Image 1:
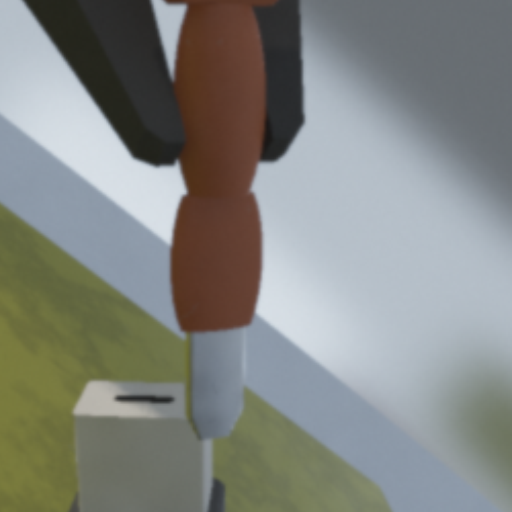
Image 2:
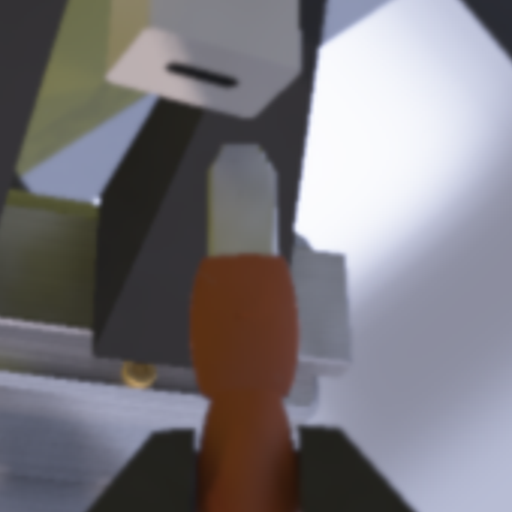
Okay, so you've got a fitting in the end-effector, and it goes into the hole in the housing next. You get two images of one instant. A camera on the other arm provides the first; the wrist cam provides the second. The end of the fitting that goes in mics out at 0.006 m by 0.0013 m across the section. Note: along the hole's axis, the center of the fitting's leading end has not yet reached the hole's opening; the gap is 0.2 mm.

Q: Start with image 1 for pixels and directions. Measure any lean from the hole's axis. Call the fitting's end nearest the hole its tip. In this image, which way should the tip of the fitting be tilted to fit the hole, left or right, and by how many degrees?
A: Right, 2 degrees
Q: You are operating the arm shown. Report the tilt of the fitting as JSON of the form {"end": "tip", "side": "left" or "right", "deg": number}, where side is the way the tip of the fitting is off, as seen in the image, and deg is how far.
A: {"end": "tip", "side": "left", "deg": 2}
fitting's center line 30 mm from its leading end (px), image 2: [247, 475]
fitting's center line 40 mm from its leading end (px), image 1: [219, 4]
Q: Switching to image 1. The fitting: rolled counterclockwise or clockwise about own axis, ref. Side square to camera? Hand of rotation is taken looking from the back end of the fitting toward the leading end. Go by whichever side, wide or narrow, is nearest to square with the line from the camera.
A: counterclockwise
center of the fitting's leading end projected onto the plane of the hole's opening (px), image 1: [213, 438]
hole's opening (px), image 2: [201, 75]
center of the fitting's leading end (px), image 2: [240, 146]
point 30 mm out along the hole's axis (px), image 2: [189, 432]
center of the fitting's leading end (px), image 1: [213, 436]
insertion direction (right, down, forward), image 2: [0.03, -0.85, 0.53]
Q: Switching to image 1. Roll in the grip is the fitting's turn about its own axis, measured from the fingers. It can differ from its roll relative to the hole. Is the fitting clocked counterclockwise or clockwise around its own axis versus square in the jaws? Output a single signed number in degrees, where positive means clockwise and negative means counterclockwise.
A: 0
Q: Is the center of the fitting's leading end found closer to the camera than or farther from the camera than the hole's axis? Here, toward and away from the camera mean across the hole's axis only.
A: closer
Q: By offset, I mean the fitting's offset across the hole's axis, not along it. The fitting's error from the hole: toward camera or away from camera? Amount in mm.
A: Toward camera, 9.9 mm.
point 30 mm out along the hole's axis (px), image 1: [133, 112]
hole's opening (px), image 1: [144, 399]
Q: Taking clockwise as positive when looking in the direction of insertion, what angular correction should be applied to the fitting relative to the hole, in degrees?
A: 27°
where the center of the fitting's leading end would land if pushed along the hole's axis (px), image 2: [240, 144]
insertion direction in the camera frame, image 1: [0.04, 0.95, 0.31]
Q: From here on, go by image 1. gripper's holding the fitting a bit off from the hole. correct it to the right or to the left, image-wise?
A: to the left
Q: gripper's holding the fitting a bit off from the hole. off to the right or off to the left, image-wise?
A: to the right
